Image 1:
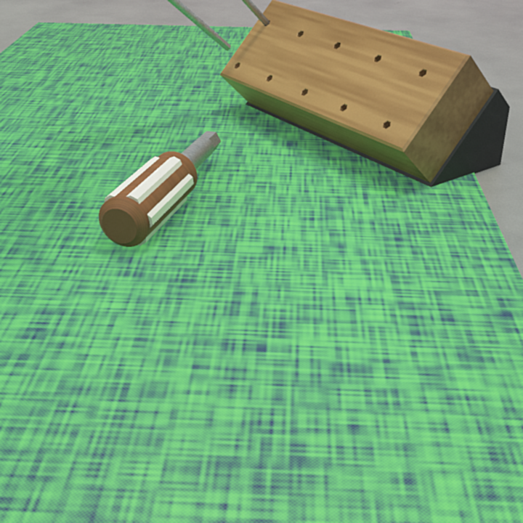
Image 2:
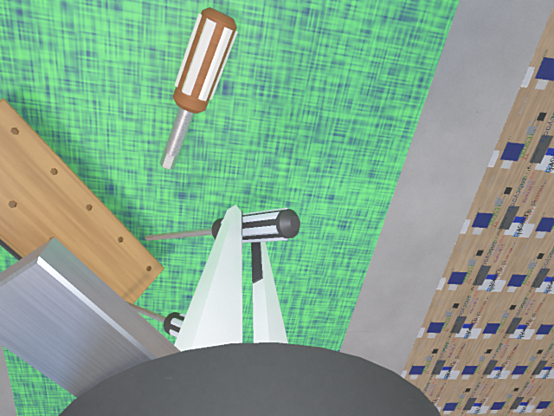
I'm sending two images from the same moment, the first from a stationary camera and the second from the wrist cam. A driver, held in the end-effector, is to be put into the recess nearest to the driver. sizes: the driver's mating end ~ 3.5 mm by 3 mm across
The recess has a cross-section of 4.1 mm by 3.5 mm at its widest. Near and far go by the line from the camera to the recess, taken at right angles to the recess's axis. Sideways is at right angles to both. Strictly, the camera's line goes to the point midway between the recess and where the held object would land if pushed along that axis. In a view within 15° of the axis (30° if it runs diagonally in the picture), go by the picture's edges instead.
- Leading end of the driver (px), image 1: [228, 47]
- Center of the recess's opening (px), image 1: [269, 78]
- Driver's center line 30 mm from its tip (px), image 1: [188, 13]
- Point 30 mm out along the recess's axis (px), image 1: [234, 42]
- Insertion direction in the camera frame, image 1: [0.56, 0.42, 0.71]
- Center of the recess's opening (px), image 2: [120, 239]
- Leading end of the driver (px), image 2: [147, 237]
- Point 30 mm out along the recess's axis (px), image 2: [141, 242]
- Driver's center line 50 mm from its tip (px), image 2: [194, 233]
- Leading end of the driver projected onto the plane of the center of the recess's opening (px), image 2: [125, 235]
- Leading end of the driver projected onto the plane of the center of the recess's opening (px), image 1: [264, 84]

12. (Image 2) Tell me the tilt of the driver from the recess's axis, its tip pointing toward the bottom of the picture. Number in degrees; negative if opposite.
6

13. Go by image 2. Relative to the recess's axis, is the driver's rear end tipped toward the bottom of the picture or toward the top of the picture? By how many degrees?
Up, 6°

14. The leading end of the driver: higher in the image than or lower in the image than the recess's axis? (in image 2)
Higher

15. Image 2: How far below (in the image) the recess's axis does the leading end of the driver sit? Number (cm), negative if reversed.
-0.3

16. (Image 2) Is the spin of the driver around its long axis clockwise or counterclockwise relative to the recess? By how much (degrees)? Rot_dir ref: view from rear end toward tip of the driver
Unclear from this view: somewhere between 10° clockwise and 33° counterclockwise. I'd look again from closer, or from another side.

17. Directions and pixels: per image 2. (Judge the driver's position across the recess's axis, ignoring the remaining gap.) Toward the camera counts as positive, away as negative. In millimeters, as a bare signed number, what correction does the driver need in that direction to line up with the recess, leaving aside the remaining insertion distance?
3

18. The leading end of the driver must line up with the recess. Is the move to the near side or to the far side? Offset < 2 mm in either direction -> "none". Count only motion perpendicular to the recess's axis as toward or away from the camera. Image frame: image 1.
none
